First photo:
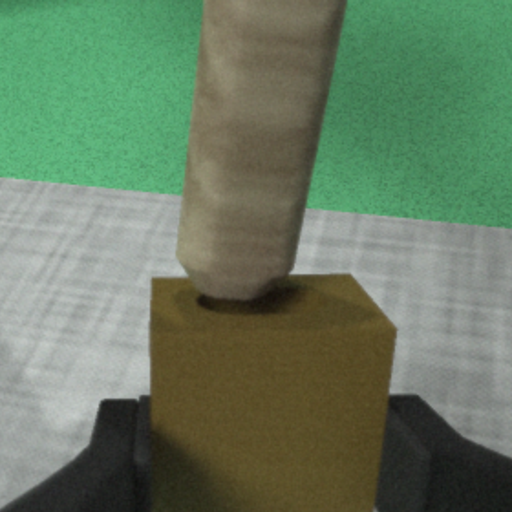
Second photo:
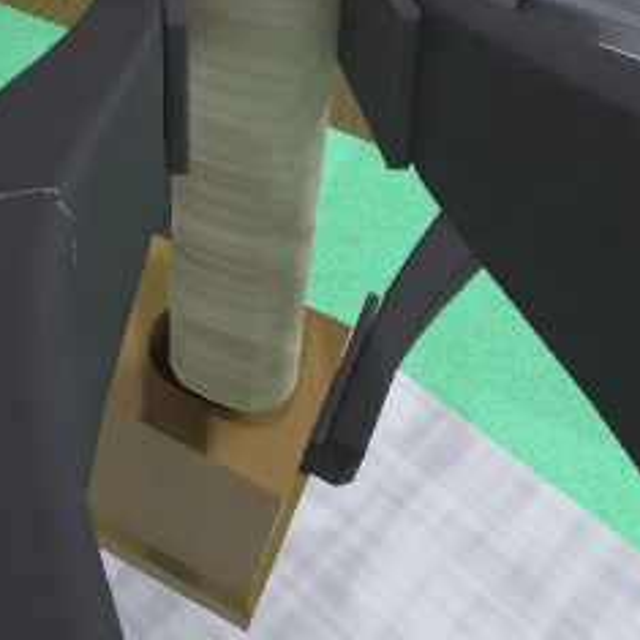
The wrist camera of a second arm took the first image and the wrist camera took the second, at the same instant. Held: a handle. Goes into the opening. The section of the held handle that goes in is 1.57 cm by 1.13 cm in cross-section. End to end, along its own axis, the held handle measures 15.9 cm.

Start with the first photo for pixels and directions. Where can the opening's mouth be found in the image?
(260, 300)
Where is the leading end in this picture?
(229, 289)
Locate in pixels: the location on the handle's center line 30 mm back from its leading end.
(269, 38)
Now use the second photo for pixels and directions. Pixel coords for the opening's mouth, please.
(212, 353)
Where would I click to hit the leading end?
(231, 382)
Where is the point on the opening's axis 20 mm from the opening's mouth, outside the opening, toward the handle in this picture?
(228, 269)
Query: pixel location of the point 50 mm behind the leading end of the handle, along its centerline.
(251, 77)
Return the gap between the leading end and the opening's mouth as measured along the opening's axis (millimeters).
1 mm
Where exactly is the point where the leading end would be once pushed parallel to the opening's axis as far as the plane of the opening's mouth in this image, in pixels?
(231, 385)
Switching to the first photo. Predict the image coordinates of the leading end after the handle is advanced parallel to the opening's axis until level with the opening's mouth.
(229, 294)
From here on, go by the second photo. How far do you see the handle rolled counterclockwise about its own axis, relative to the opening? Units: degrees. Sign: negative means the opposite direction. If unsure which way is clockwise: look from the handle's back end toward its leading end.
4
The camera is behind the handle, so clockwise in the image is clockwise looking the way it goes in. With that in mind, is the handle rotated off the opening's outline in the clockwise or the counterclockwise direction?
It's rotated off in the counterclockwise direction.
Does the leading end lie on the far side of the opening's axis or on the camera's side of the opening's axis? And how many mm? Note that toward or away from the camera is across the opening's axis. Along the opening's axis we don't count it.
Camera's side, 3 mm
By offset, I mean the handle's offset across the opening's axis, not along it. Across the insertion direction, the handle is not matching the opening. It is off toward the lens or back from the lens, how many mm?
Toward the lens, 3 mm.
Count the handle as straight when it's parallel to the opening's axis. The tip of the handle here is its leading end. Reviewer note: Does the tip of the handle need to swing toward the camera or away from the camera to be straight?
The tip needs to swing 7° away from the camera.
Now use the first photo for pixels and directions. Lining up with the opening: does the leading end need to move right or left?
Right
